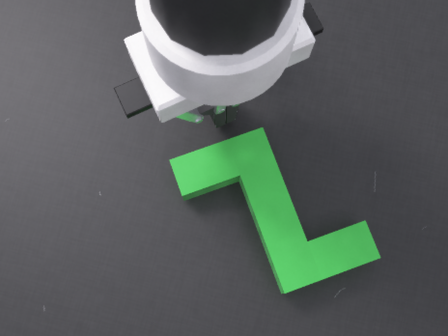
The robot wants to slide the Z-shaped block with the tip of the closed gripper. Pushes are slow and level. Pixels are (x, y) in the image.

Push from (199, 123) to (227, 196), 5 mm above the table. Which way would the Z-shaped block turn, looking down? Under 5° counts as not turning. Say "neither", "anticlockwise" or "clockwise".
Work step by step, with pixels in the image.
In the image, it goes mostly down.
The center of mass is at (272, 210).
The push's line passes left of the center of mass.
Pushing down, left of the center of mass, turns it counterclockwise.
Answer: anticlockwise
